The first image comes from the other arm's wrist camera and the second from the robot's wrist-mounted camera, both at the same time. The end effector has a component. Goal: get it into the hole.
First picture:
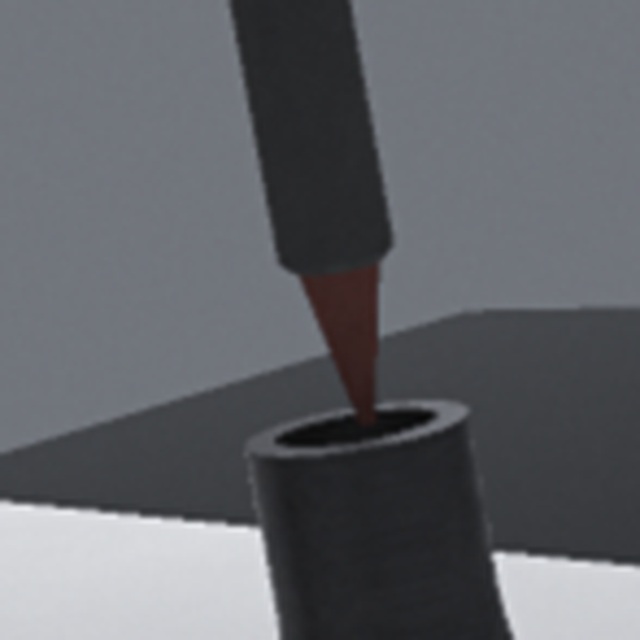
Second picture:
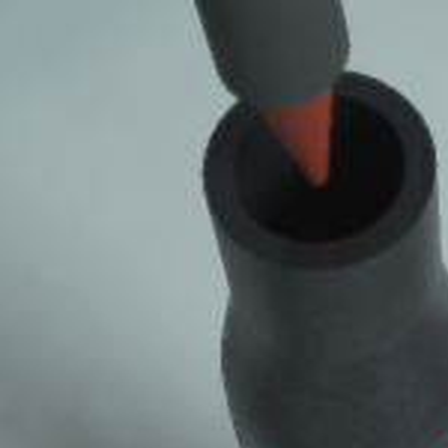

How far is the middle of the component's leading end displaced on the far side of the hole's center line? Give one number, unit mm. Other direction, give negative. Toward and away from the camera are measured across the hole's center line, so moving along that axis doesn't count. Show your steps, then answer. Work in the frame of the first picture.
The first picture: tip at (367, 422), hole at (355, 427)
The second picture: tip at (317, 177), hole at (319, 167)
Let g be the gap along the axis, d the offset away from the first picture's camera, and s the offset to the right in the first picture
s ≈ 1.1 mm
In the first picture it looks 0.3 mm out along the axis: 0.98 g + 0.18 d = 0.3
In the second picture it looks -0.3 mm across the axis (right is positive): 0.85 d - 0.53 s = -0.3
Solving: g = 0.2 mm, d = 0.3 mm
Answer: +0.3
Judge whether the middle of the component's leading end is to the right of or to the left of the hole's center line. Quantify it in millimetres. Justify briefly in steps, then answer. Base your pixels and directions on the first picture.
Tip at (367, 422), hole at (355, 427)
Gap along the axis ≈ 0.2 mm
Pushed straight in, it lands at (367, 424)
Its miss has a component of 12.0 px right
Scale that way ≈ 10.95 px/mm
Offset = 12.0 / 10.95 = 1.1 mm
Answer: Right, 1.1 mm
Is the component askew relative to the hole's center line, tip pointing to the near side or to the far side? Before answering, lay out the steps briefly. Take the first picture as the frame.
If it were straight, the component would be seen about 80° from end-on
It's seen about 74° from end-on
Its top leans 80 - 74 = 6° to the near side, so its tip points to the far side
Answer: Far side
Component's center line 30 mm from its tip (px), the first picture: (308, 103)
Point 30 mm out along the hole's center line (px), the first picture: (297, 105)
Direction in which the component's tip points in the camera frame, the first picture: [0.19, 0.98, 0.10]
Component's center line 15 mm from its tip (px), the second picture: (285, 60)
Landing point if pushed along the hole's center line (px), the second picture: (317, 178)
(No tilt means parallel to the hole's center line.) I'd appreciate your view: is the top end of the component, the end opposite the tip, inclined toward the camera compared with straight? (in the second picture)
No
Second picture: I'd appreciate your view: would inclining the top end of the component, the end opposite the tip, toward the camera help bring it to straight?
Yes
